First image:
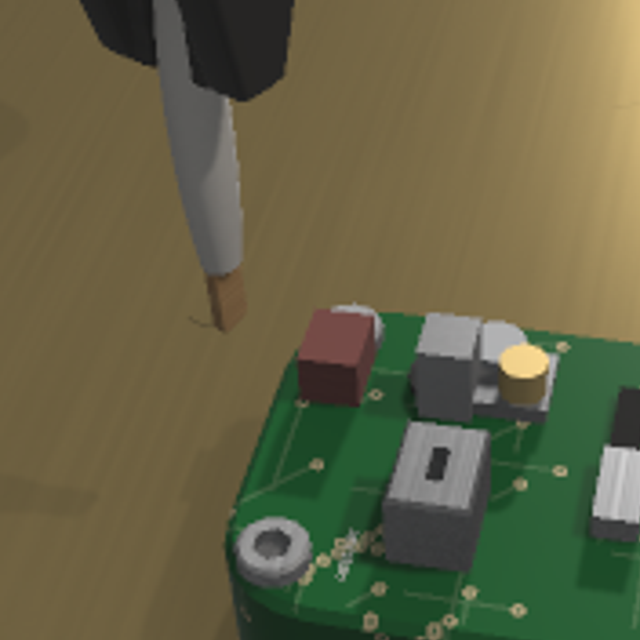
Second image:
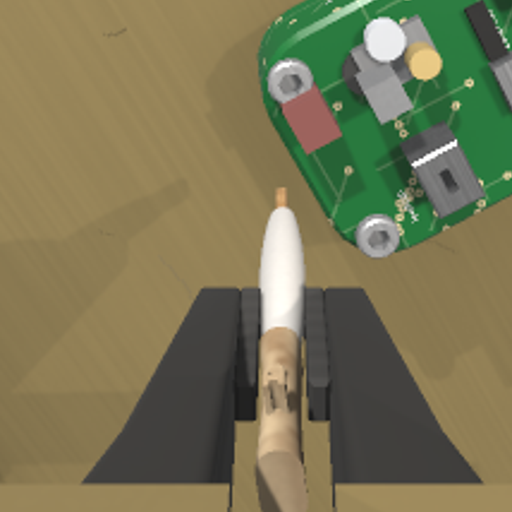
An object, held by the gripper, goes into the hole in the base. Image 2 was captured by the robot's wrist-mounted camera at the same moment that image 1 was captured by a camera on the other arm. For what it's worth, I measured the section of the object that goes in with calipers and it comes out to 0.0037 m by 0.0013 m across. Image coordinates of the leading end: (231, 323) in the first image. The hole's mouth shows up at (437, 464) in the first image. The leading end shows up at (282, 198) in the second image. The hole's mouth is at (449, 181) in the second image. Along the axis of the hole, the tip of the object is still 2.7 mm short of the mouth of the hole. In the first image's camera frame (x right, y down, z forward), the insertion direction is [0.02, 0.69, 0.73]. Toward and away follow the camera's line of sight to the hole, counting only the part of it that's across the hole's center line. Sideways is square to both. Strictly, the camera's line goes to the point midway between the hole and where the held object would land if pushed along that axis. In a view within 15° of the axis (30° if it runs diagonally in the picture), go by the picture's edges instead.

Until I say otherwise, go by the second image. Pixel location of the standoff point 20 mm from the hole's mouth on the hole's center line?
(493, 256)
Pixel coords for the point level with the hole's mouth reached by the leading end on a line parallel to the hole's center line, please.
(281, 189)
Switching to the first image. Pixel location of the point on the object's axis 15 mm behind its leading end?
(208, 183)
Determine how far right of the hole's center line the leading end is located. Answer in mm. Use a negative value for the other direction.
-16.9
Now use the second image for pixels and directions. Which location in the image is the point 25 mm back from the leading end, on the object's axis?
(282, 298)
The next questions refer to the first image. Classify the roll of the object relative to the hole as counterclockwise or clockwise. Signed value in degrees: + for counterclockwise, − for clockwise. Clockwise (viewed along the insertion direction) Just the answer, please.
-21
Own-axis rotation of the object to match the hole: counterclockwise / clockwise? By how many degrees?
21 degrees counterclockwise
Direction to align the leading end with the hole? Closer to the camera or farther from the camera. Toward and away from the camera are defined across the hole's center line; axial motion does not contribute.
closer
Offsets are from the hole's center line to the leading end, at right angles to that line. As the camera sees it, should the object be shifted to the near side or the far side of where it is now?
the near side
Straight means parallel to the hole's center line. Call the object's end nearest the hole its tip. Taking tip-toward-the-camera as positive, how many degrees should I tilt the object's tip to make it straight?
-5 degrees
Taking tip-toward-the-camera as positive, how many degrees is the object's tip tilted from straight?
5 degrees
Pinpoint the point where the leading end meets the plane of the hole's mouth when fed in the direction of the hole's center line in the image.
(234, 345)
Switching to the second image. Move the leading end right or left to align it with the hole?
right
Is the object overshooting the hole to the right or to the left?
left
